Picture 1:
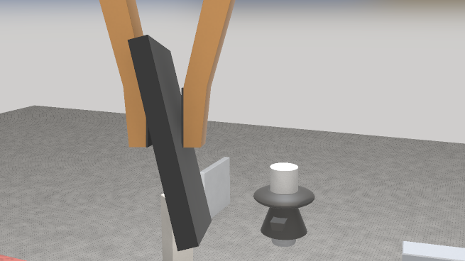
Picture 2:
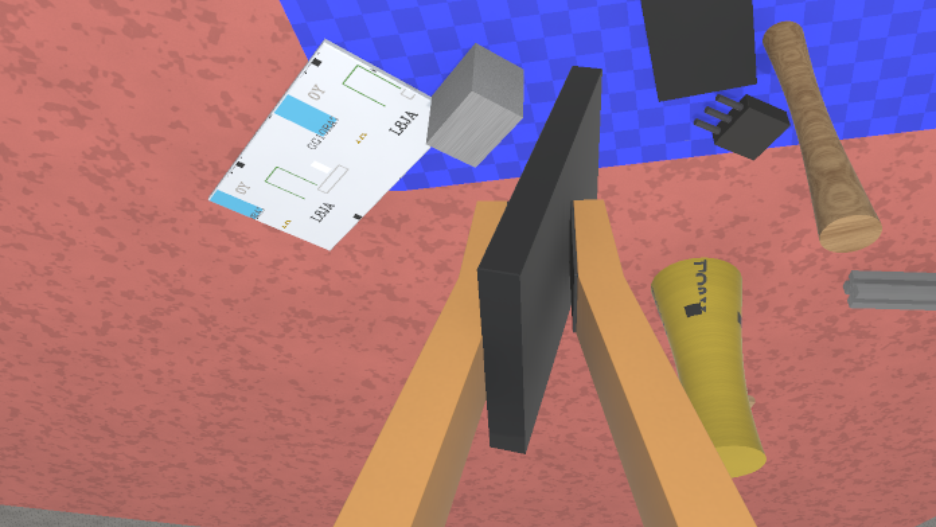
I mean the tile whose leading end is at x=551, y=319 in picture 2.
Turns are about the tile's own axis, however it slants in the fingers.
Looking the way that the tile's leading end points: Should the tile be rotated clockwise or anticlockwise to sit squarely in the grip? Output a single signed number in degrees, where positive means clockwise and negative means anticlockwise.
-14
